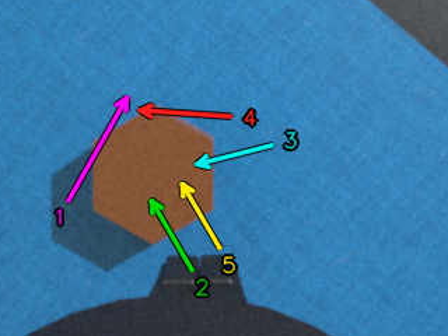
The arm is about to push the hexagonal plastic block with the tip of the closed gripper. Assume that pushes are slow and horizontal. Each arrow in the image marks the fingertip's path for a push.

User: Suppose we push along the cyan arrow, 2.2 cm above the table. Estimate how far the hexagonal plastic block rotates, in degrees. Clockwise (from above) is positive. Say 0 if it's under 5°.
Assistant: 0
